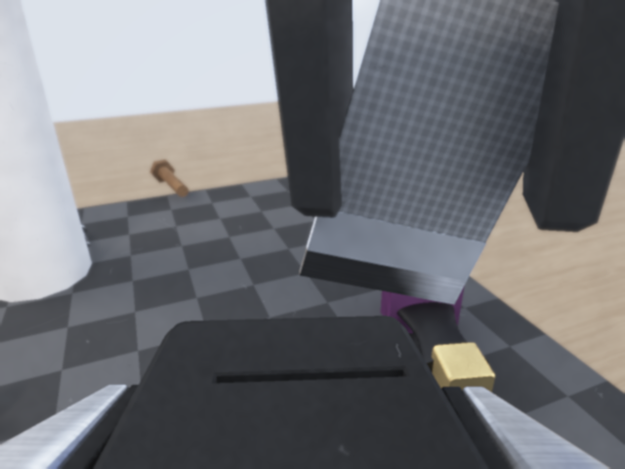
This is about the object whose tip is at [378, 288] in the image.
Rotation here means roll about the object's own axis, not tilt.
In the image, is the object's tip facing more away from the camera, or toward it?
away

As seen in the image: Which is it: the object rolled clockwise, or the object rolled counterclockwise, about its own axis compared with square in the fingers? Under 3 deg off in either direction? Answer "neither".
counterclockwise

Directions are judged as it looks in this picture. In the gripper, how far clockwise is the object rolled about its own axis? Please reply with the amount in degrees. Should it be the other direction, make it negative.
-18
